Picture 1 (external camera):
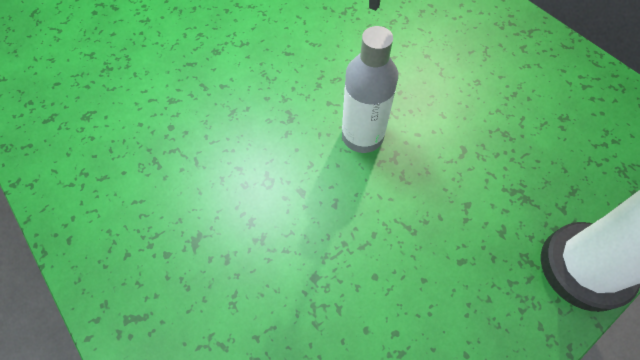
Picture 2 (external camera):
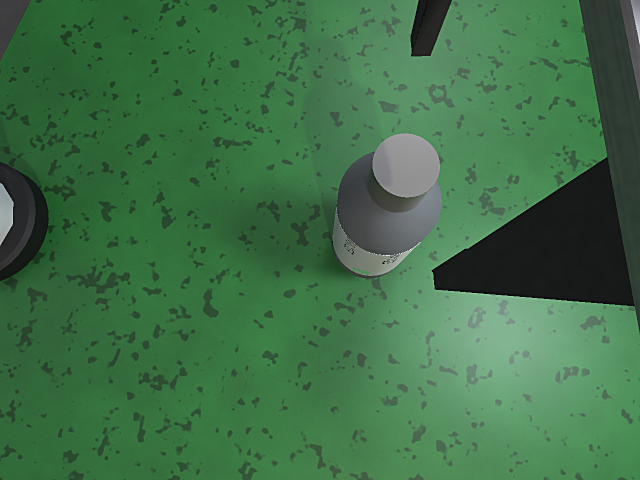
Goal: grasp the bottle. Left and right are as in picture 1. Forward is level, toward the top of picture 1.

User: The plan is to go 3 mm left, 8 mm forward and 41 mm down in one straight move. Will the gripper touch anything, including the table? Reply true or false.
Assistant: false
